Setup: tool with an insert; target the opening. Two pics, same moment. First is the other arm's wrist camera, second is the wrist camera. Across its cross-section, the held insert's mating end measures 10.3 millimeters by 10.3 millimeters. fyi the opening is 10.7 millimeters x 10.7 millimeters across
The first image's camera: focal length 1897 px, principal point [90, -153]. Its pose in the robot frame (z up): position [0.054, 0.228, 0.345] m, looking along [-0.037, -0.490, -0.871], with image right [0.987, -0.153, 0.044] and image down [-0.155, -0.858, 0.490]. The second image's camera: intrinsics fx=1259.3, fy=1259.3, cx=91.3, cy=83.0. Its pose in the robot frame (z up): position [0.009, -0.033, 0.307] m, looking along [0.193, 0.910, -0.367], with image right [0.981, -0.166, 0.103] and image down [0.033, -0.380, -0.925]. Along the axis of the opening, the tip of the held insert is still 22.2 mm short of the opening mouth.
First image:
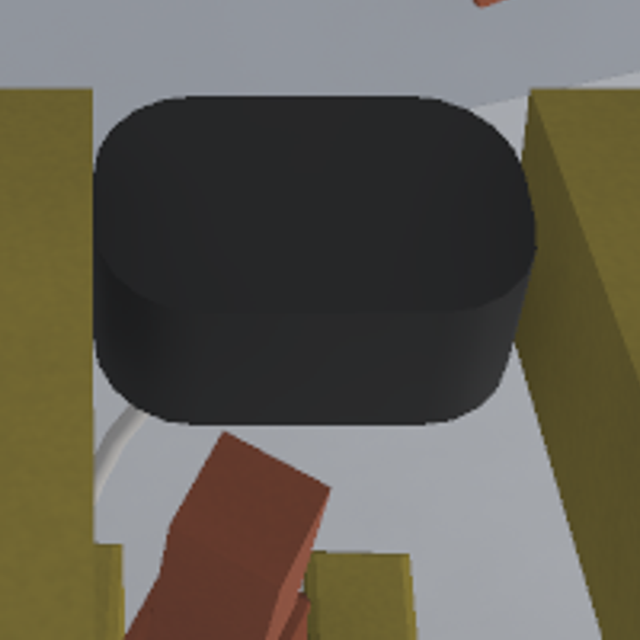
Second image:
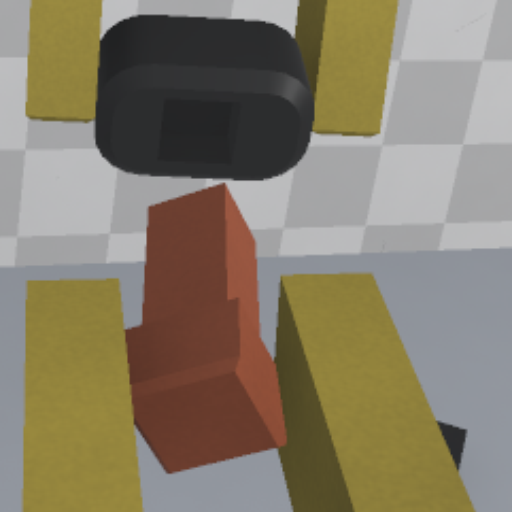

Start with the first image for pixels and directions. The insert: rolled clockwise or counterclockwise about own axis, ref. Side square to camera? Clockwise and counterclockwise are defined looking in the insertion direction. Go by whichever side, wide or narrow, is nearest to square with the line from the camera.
counterclockwise
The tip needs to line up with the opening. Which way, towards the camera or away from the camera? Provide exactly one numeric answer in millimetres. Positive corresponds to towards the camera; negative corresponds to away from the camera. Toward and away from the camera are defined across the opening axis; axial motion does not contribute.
-1.8
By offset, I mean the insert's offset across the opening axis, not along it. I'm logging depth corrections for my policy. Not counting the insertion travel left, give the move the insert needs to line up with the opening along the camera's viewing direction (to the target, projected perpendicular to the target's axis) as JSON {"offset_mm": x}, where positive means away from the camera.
{"offset_mm": 1.8}
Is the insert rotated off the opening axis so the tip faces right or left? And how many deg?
right, 4°
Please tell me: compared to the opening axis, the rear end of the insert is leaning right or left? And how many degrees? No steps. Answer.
left, 4°
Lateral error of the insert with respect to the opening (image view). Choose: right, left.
Left
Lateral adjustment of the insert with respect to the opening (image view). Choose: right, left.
Right
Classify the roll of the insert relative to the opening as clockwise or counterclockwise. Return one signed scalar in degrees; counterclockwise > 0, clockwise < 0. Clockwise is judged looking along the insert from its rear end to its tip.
29
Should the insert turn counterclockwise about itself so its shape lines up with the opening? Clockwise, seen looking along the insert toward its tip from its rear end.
no
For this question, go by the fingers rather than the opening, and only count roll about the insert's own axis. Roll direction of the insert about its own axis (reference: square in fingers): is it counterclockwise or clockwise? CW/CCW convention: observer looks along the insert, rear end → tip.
counterclockwise
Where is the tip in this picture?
[251, 506]
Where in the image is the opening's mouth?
[283, 333]
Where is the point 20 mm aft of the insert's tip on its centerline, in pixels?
[222, 616]
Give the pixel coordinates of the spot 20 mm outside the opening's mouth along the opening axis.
[267, 474]
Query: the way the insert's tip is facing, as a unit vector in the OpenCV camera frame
[0.07, -0.73, -0.68]
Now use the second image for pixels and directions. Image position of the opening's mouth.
[198, 132]
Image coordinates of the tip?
[202, 223]
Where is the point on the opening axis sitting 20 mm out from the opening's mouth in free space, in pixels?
[210, 223]
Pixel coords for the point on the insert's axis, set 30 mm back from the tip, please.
[201, 410]
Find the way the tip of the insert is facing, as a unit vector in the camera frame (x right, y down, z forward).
[0.07, -0.57, 0.82]
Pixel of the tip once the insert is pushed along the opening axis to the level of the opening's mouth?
[190, 122]
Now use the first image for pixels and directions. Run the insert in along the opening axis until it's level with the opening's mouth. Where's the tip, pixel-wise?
[267, 351]
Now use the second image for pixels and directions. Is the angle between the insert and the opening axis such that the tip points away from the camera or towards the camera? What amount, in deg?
towards, 1°
